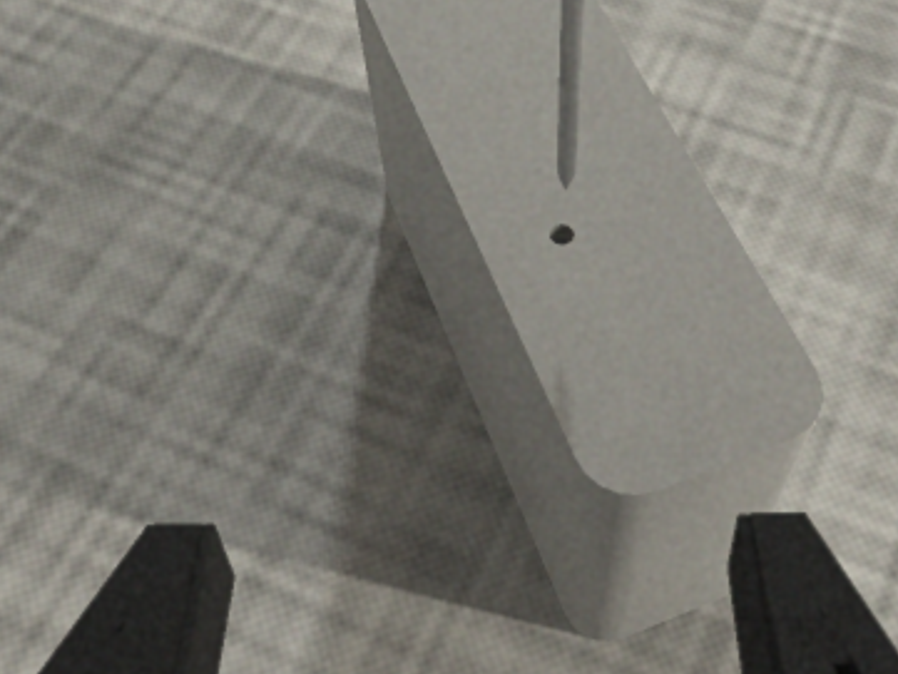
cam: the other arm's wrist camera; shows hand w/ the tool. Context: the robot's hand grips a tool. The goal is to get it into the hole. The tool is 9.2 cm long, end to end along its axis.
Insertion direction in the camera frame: [-0.01, 0.51, 0.86]
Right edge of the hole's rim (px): [574, 234]
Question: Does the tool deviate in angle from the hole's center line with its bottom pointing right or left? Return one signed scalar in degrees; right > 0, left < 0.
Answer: 0
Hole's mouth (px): [561, 234]
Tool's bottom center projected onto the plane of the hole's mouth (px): [563, 237]
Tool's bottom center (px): [565, 188]
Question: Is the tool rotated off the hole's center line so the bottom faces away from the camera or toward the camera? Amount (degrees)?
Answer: 0°
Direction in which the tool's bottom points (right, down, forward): [-0.01, 0.51, 0.86]
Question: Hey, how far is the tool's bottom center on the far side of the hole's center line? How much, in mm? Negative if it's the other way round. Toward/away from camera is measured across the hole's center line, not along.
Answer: 0
